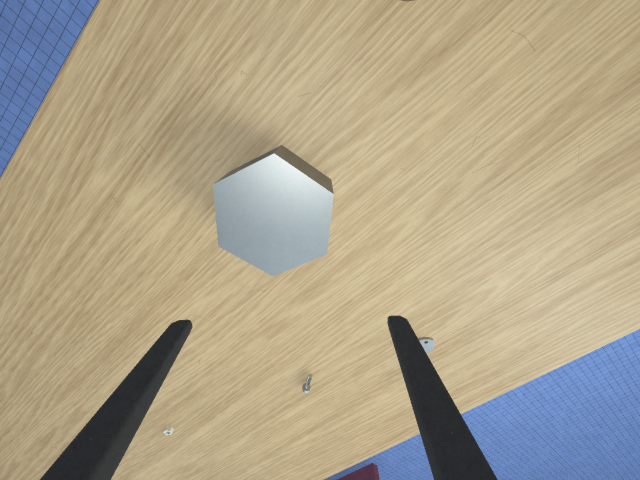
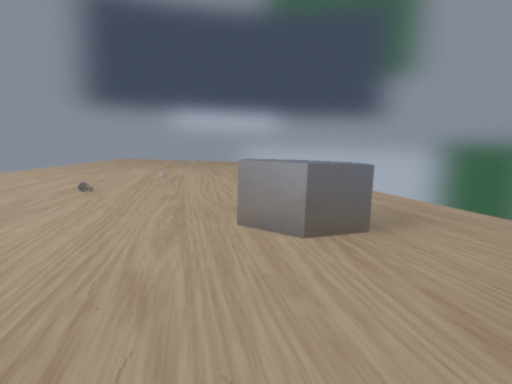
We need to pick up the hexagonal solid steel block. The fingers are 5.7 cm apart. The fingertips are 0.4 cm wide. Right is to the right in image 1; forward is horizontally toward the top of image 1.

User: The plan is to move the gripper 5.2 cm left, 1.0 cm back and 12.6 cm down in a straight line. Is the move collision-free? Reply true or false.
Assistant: false
